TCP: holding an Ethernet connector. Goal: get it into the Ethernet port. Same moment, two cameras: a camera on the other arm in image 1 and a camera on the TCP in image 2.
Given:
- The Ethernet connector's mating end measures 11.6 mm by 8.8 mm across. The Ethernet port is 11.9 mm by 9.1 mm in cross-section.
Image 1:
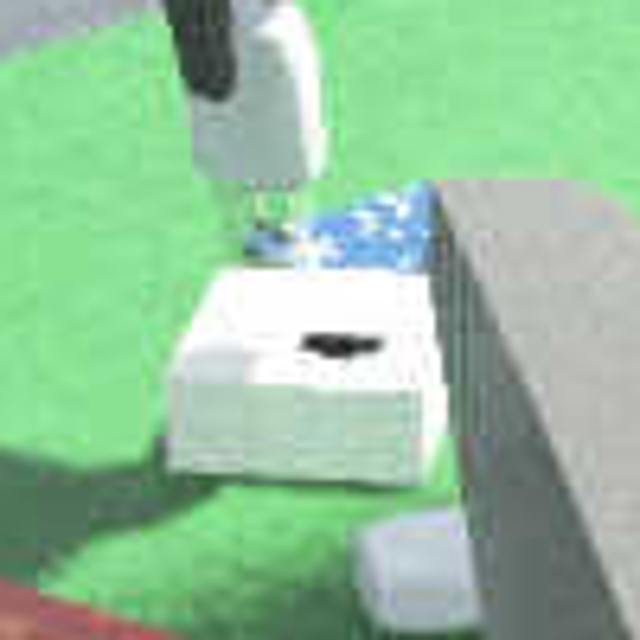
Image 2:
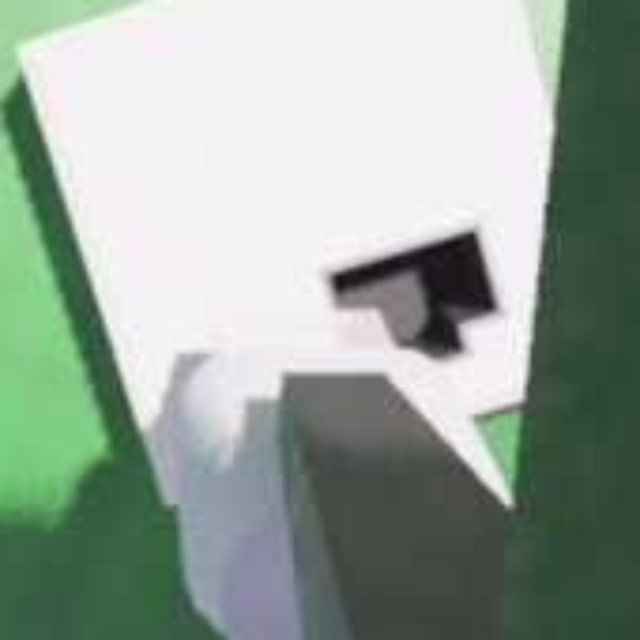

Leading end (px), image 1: (267, 258)
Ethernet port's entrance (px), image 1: (341, 344)
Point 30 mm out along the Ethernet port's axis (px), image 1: (335, 142)
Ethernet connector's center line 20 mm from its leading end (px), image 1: (255, 134)
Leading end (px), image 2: (293, 354)
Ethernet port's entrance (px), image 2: (413, 293)
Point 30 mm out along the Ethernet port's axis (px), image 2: (465, 348)
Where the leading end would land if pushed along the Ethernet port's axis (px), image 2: (287, 331)
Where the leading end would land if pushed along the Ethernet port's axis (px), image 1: (271, 340)
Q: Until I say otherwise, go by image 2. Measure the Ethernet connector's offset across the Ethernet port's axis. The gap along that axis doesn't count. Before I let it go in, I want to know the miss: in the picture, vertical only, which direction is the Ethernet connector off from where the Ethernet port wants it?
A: Down
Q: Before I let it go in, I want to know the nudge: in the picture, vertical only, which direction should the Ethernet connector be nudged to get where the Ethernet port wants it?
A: Up
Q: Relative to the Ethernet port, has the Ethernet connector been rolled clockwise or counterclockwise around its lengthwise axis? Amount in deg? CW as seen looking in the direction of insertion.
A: 18.3° clockwise
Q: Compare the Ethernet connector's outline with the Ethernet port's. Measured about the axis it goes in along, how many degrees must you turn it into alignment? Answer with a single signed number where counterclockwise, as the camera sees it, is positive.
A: +18.3 degrees
